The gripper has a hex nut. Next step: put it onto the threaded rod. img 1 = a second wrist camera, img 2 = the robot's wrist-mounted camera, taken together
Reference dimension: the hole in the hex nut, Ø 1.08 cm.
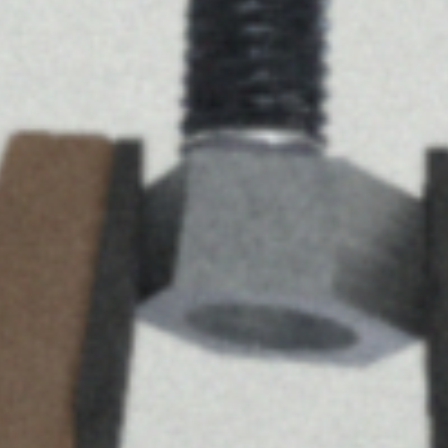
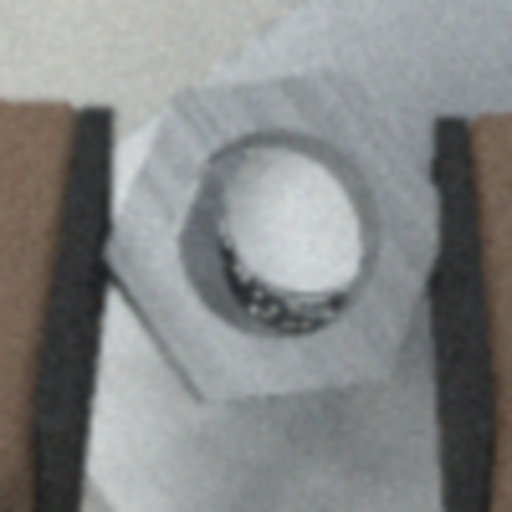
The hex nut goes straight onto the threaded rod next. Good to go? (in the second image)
Not yet. Swing the hex nut's back end 6 degrees left, pivoting on its leading end. Move the hex nut 2.5 mm right and 2.2 mm up in the image. Then push it straight on.
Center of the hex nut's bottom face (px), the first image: [289, 193]
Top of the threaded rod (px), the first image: [252, 161]
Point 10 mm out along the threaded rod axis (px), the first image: [246, 318]
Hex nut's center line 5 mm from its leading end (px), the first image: [279, 271]
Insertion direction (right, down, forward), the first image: [0.02, -0.87, 0.49]
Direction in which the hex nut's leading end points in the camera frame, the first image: [0.12, -0.86, 0.49]
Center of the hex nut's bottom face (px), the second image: [263, 245]
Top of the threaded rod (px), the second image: [307, 209]
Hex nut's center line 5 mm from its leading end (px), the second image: [272, 238]
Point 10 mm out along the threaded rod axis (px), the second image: [310, 191]
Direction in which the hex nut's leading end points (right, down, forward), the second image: [-0.12, 0.31, 0.94]
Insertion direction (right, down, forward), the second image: [-0.02, 0.31, 0.95]
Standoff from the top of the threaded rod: 2.7 mm
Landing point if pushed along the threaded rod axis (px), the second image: [263, 249]
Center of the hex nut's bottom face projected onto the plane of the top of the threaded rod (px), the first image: [290, 151]
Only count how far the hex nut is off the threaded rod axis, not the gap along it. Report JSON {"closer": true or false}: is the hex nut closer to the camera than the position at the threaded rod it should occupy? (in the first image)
{"closer": true}
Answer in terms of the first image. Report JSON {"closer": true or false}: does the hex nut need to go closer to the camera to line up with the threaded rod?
{"closer": false}
